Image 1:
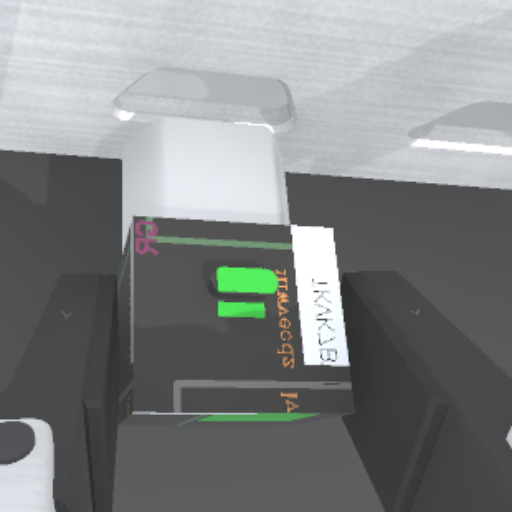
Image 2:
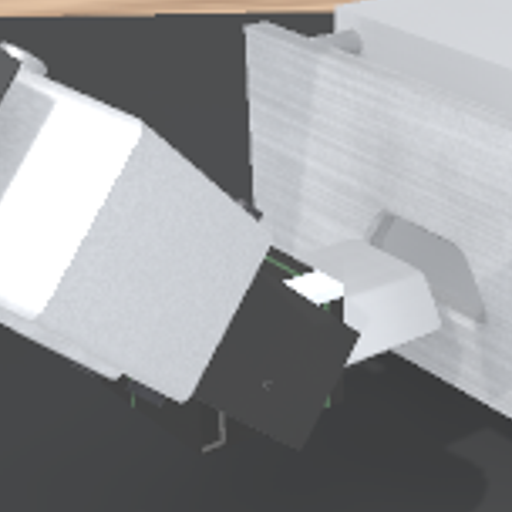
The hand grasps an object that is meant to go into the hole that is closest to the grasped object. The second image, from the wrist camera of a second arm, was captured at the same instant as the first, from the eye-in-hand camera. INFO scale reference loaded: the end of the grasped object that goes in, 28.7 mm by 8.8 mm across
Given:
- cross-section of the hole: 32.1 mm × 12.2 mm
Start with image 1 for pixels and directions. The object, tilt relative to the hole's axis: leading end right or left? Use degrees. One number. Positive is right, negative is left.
0
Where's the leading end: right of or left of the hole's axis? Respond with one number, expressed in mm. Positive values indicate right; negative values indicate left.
0
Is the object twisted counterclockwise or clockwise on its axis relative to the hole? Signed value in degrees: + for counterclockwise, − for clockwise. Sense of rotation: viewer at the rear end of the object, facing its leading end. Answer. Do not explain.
0
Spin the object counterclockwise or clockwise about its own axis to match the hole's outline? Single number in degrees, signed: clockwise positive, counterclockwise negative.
0
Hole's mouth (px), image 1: (210, 101)
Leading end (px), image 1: (210, 136)
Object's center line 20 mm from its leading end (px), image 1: (215, 246)
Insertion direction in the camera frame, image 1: [-0.01, -0.96, 0.28]
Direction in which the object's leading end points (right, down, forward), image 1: [-0.01, -0.96, 0.29]
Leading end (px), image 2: (388, 277)
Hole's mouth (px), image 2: (419, 264)
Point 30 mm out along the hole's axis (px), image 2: (275, 315)
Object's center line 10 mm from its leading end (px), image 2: (341, 293)
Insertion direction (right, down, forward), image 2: [0.73, -0.30, 0.62]
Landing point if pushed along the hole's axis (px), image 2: (418, 266)
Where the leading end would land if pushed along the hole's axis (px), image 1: (208, 103)
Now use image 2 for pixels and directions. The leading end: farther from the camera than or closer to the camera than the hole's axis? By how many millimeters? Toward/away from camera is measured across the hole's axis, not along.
0 mm
